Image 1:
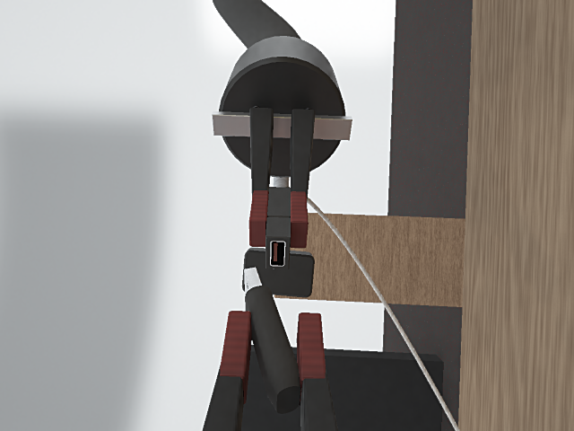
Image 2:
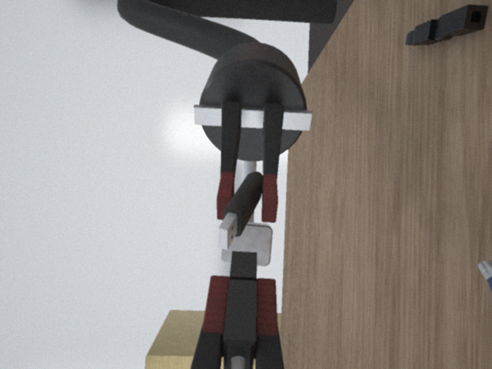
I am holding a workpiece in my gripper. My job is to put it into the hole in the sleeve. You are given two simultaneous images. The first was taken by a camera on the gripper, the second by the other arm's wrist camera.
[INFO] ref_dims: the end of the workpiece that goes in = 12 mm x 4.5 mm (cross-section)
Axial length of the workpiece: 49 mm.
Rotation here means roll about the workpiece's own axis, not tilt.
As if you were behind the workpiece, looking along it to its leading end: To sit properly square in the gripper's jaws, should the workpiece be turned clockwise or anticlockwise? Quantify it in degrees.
0°
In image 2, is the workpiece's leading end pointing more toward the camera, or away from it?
Toward
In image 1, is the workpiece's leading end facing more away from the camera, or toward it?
Away
